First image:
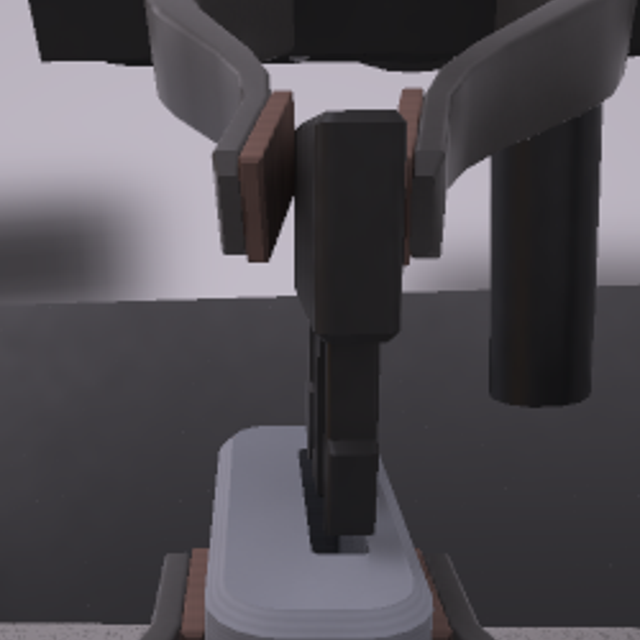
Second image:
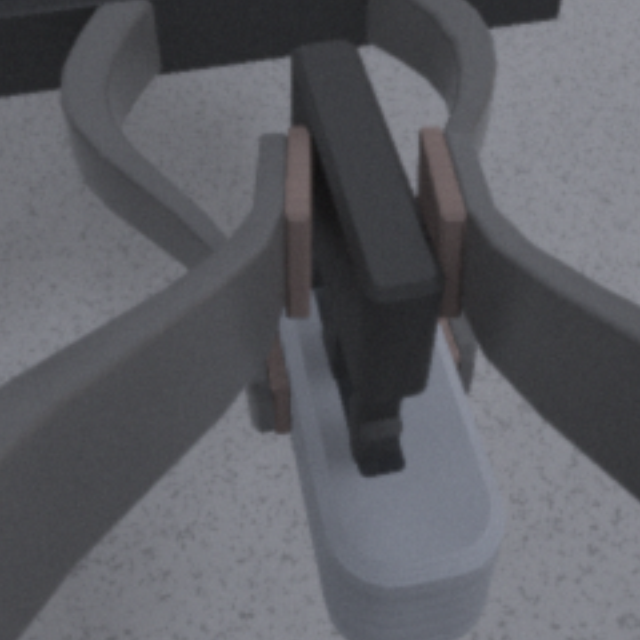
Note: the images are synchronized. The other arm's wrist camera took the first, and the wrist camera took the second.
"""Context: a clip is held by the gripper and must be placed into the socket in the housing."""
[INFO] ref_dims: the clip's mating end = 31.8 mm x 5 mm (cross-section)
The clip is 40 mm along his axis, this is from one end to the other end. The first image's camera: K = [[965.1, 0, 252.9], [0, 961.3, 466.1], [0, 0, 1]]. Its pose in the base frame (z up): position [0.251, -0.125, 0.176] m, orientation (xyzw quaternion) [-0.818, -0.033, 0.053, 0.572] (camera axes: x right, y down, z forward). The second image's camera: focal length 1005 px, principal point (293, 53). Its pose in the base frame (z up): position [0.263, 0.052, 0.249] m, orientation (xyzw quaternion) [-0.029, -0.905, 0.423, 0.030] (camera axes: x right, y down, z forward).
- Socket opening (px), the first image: (329, 494)
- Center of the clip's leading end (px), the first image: (336, 488)
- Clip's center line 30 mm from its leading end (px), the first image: (340, 218)
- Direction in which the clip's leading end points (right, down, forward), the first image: [0.01, 0.95, 0.31]
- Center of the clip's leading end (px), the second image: (346, 357)
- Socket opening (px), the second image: (352, 356)
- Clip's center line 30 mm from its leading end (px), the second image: (356, 210)
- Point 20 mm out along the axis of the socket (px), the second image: (355, 260)
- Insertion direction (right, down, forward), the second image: [0.02, 0.76, 0.65]
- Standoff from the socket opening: 0.001 m
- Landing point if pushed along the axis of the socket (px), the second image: (345, 359)
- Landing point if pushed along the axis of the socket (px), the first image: (336, 493)
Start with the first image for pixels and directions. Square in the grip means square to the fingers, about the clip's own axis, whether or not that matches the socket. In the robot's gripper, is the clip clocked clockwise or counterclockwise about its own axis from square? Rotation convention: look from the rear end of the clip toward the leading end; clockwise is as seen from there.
Counterclockwise
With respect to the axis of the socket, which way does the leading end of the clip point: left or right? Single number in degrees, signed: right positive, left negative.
+0.9
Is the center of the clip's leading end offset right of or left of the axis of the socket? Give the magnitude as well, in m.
Right, 0.001 m
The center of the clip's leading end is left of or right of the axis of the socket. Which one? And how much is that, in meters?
Right, 0.001 m
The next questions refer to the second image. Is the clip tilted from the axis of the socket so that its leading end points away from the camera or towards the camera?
Away
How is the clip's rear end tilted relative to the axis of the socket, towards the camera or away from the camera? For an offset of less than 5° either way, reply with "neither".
neither
